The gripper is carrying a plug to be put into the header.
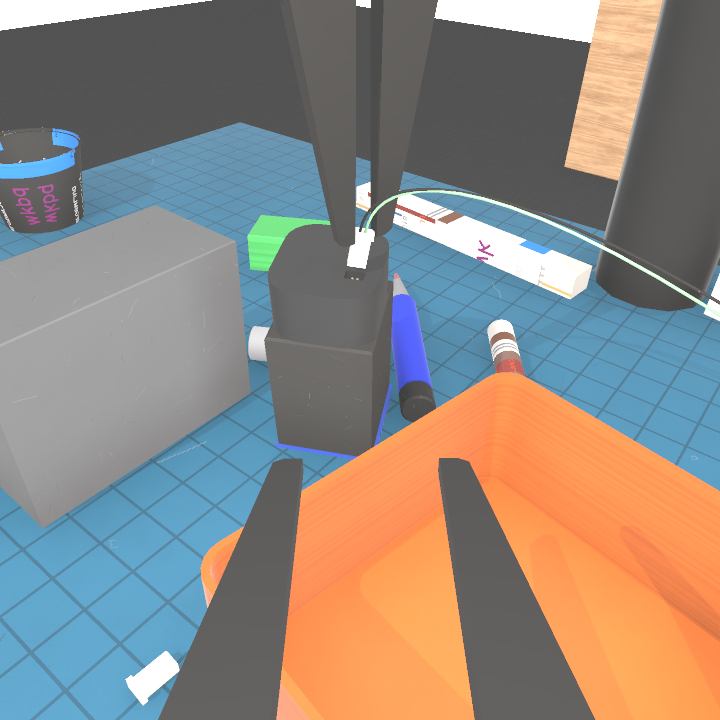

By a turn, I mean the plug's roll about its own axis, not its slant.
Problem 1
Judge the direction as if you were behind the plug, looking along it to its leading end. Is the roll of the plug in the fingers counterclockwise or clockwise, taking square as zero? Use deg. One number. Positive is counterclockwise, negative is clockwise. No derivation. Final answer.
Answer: -32
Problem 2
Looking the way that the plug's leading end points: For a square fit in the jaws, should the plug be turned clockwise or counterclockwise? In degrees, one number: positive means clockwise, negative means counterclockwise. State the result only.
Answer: -32
